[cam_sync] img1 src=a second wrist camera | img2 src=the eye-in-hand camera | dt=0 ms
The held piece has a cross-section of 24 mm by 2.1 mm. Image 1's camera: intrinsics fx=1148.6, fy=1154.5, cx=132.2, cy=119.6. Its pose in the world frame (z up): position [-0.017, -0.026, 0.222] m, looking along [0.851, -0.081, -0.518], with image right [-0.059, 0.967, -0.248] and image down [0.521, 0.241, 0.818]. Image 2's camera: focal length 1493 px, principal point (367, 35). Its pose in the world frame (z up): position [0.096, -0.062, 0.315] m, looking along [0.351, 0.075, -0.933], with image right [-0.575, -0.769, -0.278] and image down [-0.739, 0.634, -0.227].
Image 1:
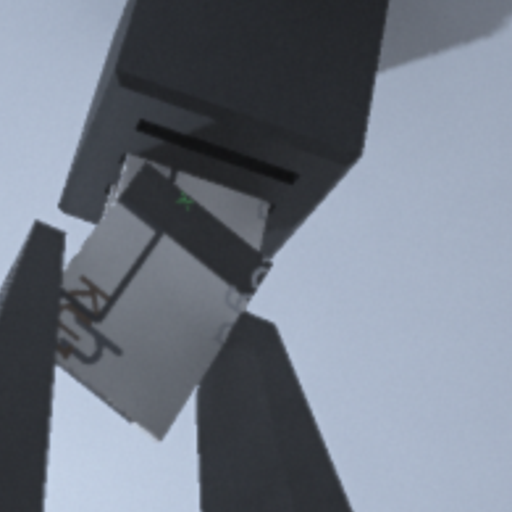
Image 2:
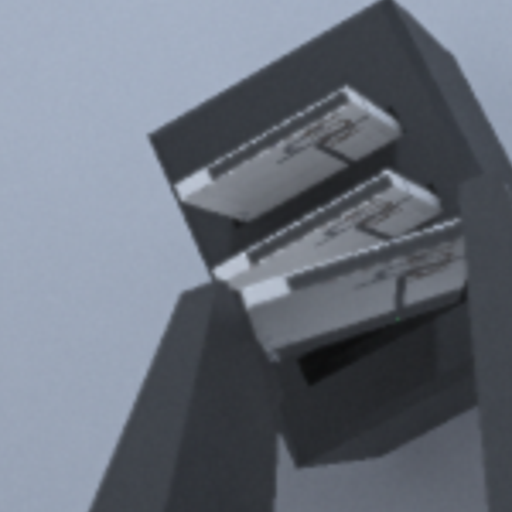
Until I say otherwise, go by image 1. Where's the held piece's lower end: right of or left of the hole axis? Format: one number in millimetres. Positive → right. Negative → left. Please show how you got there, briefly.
Leading end at (207, 214), hole at (217, 152)
Gap along the axis ≈ 10.5 mm
Pushed straight in, it lands at (222, 154)
Its miss has a component of 5.5 px right
Scale that way ≈ 6.6 px/mm
Offset = 5.5 / 6.6 = 0.8 mm
Answer: 0.8

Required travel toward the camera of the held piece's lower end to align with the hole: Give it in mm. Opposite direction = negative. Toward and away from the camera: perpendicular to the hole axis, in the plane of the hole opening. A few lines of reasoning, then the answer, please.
Image 1: leading end at (207, 214), hole at (217, 152)
Image 2: leading end at (360, 324), hole at (390, 325)
Let g be the gap along the axis, d the offset away from image 1's camera, and s the offset to the right in image 1
s ≈ 0.8 mm
In image 1 it looks 9.1 mm out along the axis: 0.86 g + 0.51 d = 9.1
In image 2 it looks 0.5 mm across the axis (down is positive): -0.68 d + 0.73 s = 0.5
Solving: g = 10.5 mm, d = 0.1 mm
Answer: 0.1

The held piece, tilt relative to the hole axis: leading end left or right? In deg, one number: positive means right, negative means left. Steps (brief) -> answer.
Leading end at (207, 214)
30 mm back along its center line: (96, 375)
If it were straight, that would be at (159, 408)
The difference has a component of 69.2 px left
At about 7.48 px/mm, that's 69.2 / 7.48 = 9.3 mm
Its rear end leans asin(9.3 / 30) = 18° that way, so its leading end points right
Answer: 18

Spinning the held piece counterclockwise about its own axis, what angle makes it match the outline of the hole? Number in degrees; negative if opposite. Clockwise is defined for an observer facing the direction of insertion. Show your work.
Across its leading end, its midline runs from (144, 162) to (271, 265)
Matched to the hole, that would run from (141, 167) to (275, 261)
So it's rolled about 8° clockwise
Answer: 8

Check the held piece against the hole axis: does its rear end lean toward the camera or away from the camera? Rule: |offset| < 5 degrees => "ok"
ok

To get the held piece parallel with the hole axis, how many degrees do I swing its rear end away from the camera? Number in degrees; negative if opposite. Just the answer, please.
3
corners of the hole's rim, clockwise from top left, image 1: (140, 118), (301, 174), (292, 185), (134, 130)
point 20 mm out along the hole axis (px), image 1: (188, 269)
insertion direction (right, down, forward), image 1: [0.25, -0.82, 0.52]
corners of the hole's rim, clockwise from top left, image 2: (295, 358), (472, 261), (486, 290), (308, 387)
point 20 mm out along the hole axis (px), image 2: (343, 316)
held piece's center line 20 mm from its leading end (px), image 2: (360, 287)
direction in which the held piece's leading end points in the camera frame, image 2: [0.00, 0.37, 0.93]
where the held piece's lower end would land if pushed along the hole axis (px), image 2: (384, 328)

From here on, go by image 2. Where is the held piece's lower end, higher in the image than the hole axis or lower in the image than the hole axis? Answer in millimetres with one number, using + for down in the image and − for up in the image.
0.5

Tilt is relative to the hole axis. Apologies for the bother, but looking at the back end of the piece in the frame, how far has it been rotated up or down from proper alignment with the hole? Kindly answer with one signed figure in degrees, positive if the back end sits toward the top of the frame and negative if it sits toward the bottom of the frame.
+11°

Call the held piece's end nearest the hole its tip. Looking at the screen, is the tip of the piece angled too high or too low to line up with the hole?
Too low
